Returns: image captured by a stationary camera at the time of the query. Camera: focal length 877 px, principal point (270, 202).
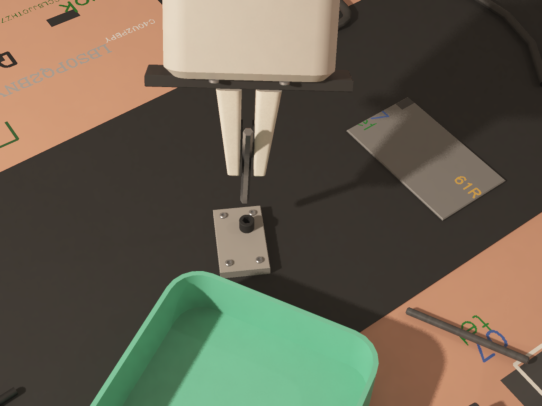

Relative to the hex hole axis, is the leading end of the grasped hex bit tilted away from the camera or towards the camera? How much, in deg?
12° away
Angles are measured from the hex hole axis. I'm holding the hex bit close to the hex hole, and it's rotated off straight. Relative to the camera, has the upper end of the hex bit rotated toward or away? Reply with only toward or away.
toward
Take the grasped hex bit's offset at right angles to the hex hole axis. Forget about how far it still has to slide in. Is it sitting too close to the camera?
No
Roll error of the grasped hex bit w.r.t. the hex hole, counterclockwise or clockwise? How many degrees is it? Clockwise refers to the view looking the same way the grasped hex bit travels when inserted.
Can't tell exactly from this view: somewhere between 19° clockwise and 15° counterclockwise. I'd look again from closer, or from another side.
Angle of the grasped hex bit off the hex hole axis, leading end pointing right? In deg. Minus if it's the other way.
-2
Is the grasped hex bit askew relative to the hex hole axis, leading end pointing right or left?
Left
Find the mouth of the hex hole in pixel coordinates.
(246, 220)
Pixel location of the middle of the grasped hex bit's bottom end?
(244, 200)
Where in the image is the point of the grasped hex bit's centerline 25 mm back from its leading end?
(245, 179)
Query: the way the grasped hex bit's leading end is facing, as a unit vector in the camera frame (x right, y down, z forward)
[-0.05, 0.45, 0.89]
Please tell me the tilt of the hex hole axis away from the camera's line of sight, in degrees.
38
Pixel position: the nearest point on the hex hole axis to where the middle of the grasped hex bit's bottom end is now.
(246, 203)
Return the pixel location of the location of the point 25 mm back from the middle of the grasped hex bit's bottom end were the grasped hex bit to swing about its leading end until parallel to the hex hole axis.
(244, 171)
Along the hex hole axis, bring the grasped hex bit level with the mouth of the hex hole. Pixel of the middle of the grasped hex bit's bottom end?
(244, 217)
